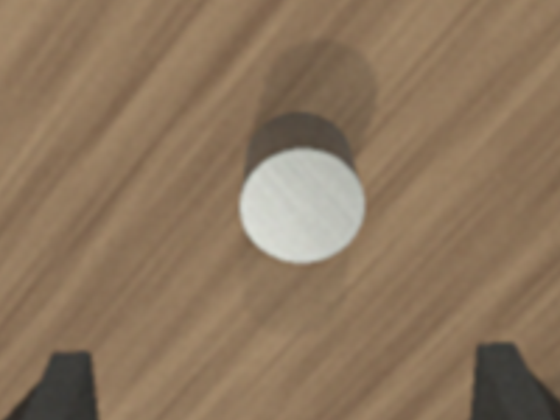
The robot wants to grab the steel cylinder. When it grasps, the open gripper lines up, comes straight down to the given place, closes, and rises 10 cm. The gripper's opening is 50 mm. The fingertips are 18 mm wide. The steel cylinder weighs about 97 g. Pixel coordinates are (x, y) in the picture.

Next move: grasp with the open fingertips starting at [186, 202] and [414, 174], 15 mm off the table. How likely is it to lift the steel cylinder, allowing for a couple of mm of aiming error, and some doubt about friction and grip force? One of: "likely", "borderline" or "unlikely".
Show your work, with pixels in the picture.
Way in: clear.
The fingers overlap it by 9 mm from their tips.
Width at the pads: 24 mm
Once gripped, the pads press on it head-on.
Weight: about 97 g
Center of mass: [300, 183], 0 mm horizontally from the middle of where it's gripped
The pads can hold that.
Answer: likely
